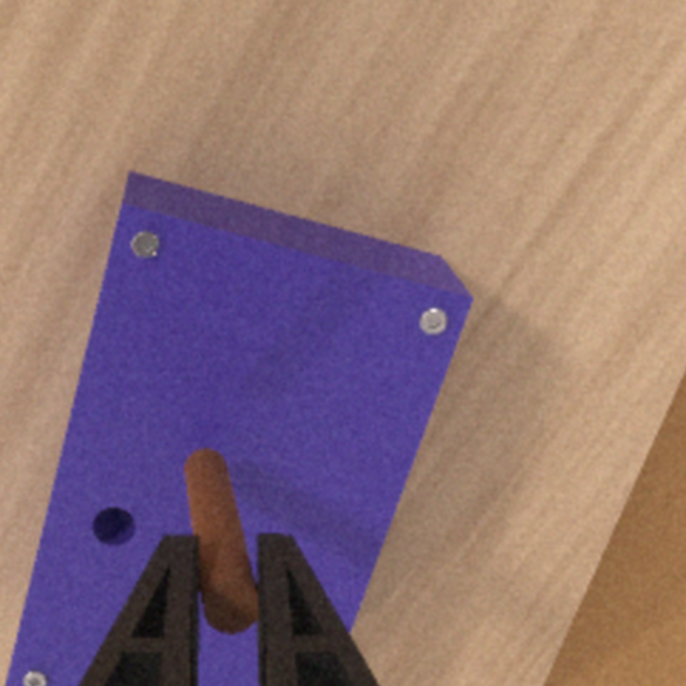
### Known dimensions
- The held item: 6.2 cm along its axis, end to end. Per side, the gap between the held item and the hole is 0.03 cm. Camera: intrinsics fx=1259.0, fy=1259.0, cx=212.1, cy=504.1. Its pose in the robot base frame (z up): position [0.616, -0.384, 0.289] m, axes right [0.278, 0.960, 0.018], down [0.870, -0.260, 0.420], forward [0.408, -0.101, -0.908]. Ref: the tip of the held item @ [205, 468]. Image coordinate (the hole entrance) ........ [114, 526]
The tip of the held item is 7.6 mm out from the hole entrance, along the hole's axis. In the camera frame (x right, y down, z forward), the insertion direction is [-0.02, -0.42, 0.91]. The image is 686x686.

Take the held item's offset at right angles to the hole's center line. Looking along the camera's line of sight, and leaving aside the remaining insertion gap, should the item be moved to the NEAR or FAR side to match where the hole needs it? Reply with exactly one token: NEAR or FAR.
FAR
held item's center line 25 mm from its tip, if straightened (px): [208, 531]
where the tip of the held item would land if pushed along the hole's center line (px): [205, 452]
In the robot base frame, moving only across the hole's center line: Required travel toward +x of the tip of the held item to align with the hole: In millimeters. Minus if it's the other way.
+9.5
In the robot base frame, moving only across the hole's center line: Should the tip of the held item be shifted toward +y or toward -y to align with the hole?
-y
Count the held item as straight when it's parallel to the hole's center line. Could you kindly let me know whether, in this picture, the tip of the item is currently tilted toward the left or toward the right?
The tip is tilted toward the left.
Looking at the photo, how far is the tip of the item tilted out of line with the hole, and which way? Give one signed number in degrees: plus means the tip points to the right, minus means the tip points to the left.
-2°
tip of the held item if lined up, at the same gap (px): [111, 545]
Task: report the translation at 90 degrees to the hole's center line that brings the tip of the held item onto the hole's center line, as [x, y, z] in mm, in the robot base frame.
[9.5, -20.4, 0.0]
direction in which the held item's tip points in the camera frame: [-0.06, -0.32, 0.95]
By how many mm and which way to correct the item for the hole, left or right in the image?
15.9 mm left
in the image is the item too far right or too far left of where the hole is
too far right
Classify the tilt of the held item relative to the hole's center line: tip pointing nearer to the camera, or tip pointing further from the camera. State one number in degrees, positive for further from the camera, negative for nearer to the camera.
+6
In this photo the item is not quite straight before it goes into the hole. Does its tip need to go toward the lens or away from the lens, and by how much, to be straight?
Toward the lens, 6°
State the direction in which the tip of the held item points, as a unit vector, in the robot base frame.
[0.09, -0.07, -0.99]
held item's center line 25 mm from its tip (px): [214, 515]
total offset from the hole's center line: 22.5 mm
